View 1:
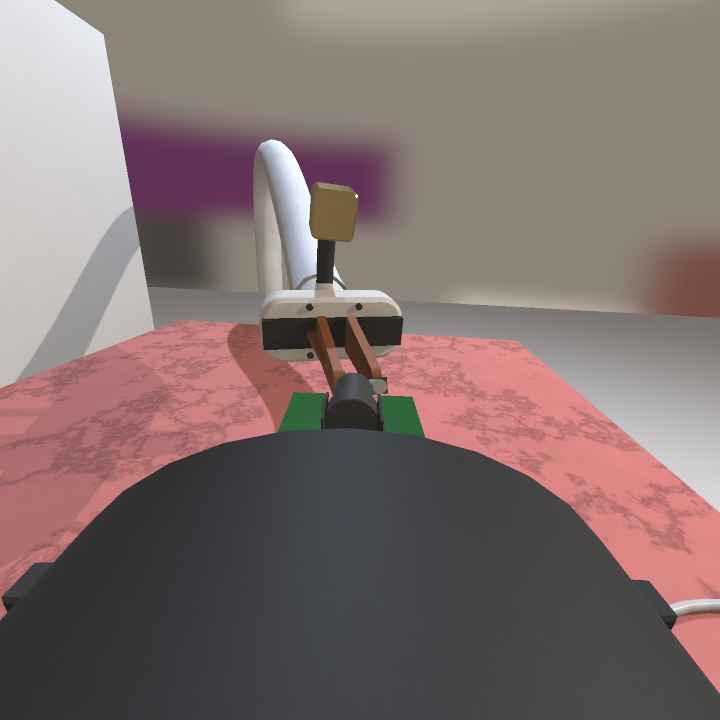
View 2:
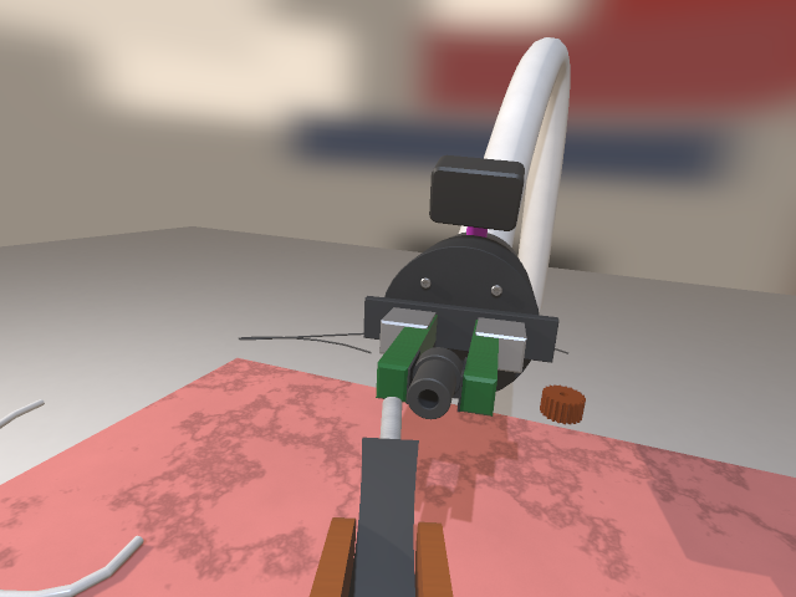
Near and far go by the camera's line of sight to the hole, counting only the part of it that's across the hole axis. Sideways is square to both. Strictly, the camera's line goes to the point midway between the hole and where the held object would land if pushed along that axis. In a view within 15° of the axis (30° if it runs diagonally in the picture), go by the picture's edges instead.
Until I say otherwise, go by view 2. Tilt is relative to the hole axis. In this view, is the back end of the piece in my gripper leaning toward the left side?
No

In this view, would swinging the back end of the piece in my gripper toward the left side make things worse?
No

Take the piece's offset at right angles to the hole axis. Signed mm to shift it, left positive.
-9.5 mm

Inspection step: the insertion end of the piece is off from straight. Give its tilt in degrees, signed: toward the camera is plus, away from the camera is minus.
21°

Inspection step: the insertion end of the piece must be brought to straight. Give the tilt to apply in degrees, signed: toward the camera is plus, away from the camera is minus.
-21°
